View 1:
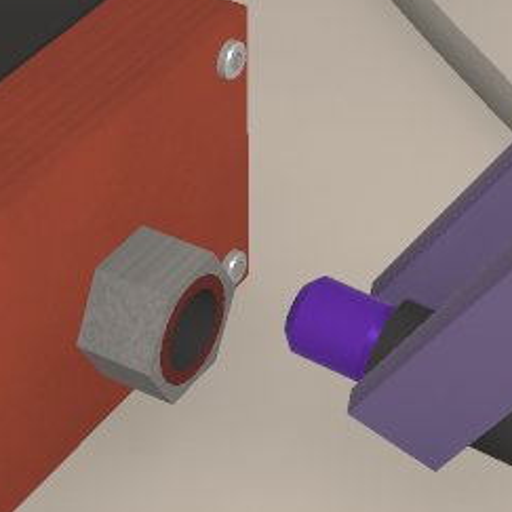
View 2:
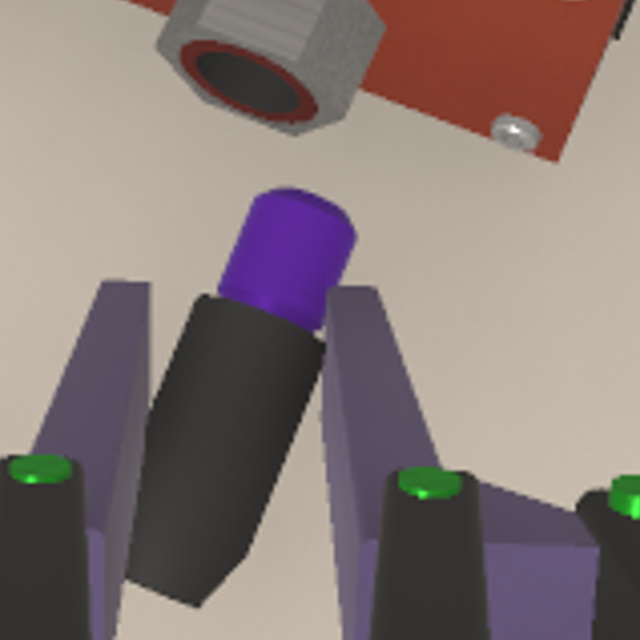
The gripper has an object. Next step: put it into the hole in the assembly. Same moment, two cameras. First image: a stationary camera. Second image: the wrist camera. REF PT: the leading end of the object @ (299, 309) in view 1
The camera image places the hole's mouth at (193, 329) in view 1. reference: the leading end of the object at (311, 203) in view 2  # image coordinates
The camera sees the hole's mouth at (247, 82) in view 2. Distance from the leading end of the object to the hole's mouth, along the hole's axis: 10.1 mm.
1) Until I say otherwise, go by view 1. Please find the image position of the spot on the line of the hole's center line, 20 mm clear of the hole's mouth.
(317, 380)
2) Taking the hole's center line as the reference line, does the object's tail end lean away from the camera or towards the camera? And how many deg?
Away, 5°
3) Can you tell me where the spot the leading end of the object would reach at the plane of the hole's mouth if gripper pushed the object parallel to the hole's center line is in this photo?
(238, 285)
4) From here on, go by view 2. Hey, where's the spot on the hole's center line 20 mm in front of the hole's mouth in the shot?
(171, 242)
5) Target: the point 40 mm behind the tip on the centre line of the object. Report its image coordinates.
(168, 555)
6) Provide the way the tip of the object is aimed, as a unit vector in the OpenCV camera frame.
[0.39, -0.91, 0.14]
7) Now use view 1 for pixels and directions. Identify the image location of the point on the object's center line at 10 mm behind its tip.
(362, 337)
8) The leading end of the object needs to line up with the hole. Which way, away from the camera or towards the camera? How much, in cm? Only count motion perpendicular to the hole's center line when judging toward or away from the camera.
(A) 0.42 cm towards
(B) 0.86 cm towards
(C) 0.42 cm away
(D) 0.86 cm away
B
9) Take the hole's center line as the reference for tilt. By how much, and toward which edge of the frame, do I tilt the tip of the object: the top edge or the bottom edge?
3° toward the bottom edge
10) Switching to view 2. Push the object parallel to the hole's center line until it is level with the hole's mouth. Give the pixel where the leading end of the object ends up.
(348, 122)
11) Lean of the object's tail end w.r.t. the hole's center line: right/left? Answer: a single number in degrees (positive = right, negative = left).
3
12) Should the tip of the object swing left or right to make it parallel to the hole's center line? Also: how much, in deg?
Right, 3°
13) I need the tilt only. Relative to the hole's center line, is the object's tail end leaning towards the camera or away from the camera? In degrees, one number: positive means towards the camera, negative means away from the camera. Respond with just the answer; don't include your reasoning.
-5
